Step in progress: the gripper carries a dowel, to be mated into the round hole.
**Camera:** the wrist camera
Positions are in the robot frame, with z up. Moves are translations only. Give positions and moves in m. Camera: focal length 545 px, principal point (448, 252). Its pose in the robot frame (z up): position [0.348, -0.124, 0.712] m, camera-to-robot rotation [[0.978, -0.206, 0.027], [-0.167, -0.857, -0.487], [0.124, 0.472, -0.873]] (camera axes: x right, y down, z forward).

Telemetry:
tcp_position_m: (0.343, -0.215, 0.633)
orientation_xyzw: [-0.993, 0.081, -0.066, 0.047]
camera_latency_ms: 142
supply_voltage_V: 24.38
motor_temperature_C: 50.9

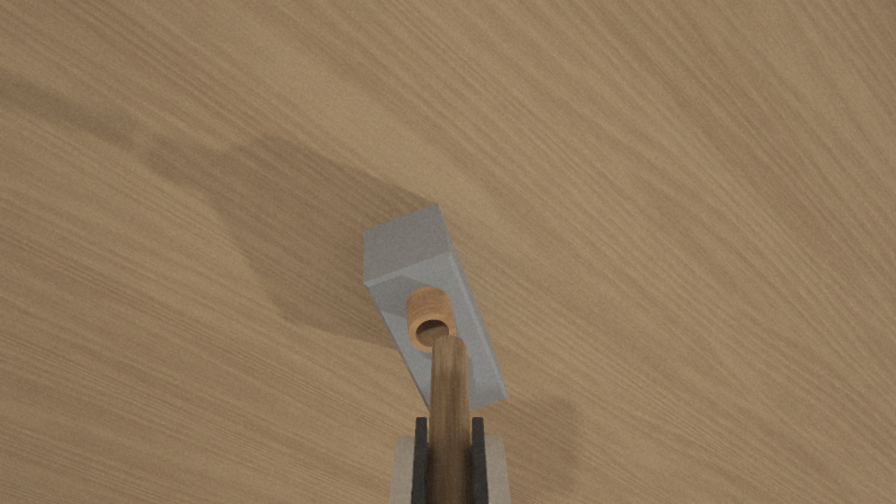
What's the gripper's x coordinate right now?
0.343 m

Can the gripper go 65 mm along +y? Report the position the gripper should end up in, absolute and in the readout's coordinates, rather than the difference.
(0.343, -0.150, 0.633)

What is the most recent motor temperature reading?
50.9 C

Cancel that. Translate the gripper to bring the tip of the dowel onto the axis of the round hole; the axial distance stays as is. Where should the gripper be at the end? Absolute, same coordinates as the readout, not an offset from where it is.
(0.339, -0.216, 0.633)
